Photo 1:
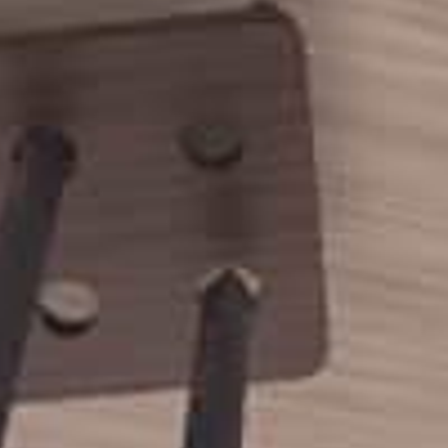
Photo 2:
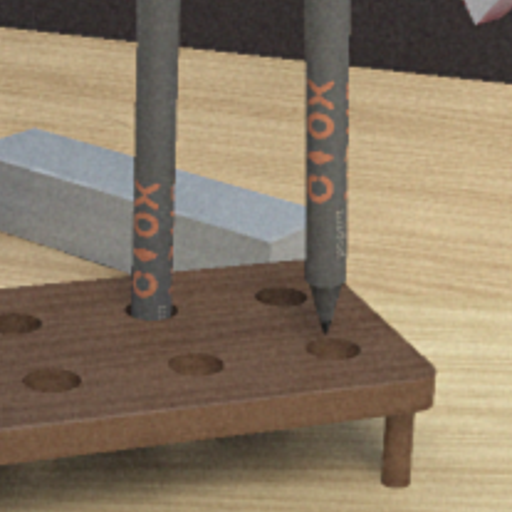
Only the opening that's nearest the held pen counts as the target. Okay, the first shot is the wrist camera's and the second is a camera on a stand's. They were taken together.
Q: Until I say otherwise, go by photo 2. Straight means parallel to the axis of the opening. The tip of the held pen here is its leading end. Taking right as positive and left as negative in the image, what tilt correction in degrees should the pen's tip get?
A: -2°
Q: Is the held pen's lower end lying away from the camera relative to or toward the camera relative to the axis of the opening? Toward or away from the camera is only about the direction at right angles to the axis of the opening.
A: away
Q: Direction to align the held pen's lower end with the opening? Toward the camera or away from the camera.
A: toward
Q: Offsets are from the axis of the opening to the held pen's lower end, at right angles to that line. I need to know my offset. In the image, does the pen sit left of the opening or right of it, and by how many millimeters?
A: Left of it, 1 mm
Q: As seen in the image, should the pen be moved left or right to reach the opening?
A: Right
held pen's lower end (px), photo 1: (229, 270)
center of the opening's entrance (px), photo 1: (230, 295)
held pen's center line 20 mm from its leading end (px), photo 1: (223, 330)
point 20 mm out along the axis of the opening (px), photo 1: (231, 356)
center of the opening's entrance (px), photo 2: (333, 349)
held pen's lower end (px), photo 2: (325, 333)
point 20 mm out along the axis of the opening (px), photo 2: (339, 236)
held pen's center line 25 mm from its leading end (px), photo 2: (326, 194)
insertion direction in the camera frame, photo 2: [-0.05, 0.95, 0.32]
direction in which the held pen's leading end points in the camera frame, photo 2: [0.00, 0.94, 0.33]
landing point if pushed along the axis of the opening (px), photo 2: (325, 338)
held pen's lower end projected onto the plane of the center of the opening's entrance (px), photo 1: (229, 267)
